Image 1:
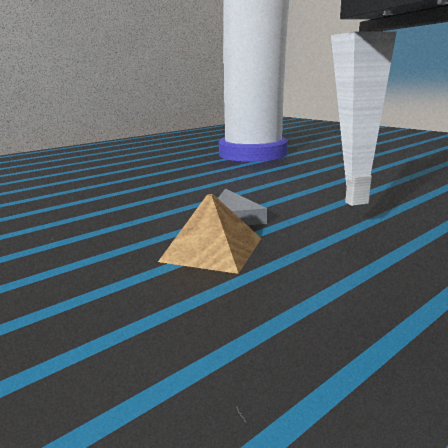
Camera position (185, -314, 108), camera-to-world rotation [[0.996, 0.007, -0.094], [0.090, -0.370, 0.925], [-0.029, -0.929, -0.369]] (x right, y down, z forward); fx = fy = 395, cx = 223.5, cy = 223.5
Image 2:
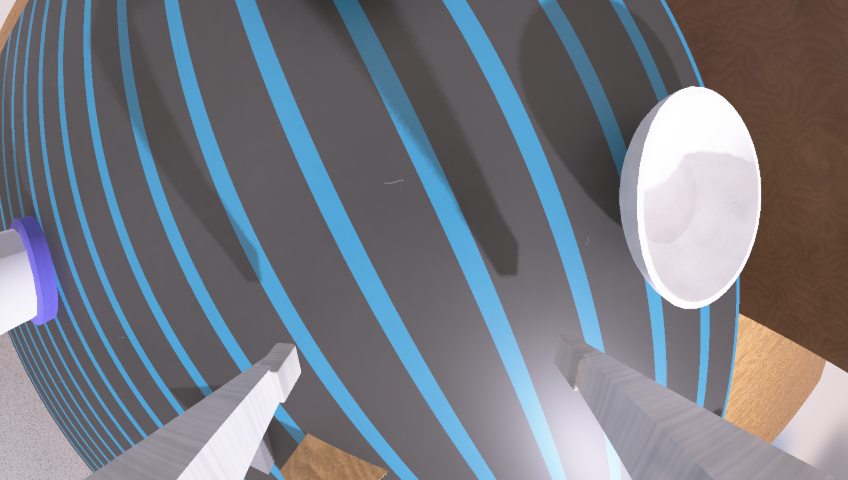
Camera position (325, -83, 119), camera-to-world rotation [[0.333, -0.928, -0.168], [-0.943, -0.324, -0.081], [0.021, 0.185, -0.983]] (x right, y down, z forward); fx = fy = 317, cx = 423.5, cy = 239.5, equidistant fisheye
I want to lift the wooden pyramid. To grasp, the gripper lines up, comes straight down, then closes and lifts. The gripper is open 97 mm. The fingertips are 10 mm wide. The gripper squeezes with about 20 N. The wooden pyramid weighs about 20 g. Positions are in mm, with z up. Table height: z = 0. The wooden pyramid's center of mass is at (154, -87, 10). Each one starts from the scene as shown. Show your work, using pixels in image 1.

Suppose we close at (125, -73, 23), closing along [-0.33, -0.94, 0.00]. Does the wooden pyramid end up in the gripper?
Open fingertips: (122, 234) and (203, 187)
Their height above the table: 23 mm
Way in: clear.
Between the pads: nothing. They close 17 mm to the side of it.
Answer: No

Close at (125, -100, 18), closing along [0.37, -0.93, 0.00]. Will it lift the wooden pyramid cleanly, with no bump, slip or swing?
Open fingertips: (151, 206) and (175, 266)
Their height above the table: 18 mm
Way in: clear.
Between the pads: nothing. They close 7 mm to the side of it.
Answer: No.
